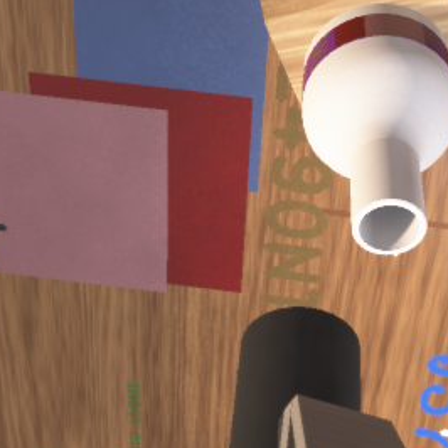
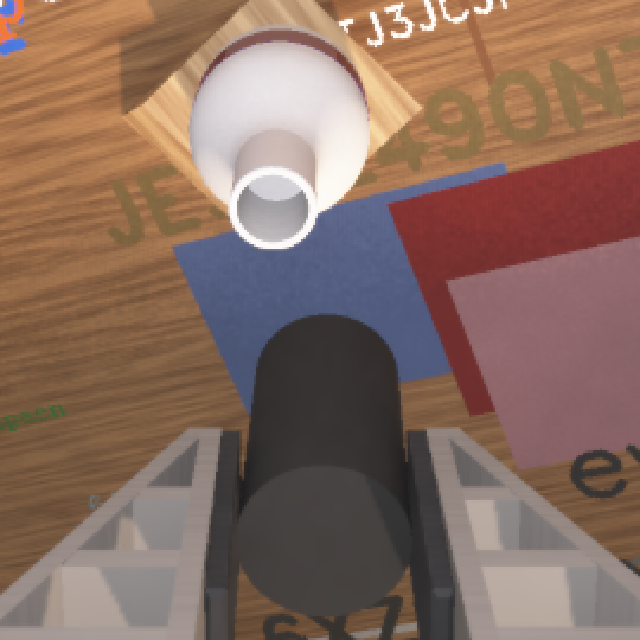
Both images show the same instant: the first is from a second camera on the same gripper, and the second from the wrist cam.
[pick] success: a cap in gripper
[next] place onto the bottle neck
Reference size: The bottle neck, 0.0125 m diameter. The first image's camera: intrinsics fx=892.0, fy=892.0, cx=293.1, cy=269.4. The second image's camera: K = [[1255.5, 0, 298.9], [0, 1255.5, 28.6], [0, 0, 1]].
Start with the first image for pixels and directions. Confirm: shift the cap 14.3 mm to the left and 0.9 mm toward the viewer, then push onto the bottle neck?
Not yet. That move goes the wrong way. Move the cap 14.3 mm to the right and 0.9 mm toward the viewer. Then push it straight on.
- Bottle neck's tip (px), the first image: (389, 228)
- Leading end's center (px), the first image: (300, 347)
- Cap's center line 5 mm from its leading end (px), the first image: (299, 373)
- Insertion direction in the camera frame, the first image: [0.03, -0.70, 0.71]
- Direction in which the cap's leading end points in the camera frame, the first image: [0.04, -0.68, 0.73]
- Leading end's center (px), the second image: (327, 377)
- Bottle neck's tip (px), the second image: (272, 208)
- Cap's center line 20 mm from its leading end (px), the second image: (325, 475)
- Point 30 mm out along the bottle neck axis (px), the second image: (264, 305)
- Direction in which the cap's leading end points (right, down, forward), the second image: [0.03, -0.26, 0.96]
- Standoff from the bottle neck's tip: 24.6 mm
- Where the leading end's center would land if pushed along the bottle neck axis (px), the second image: (325, 289)
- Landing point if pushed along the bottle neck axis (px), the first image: (303, 235)
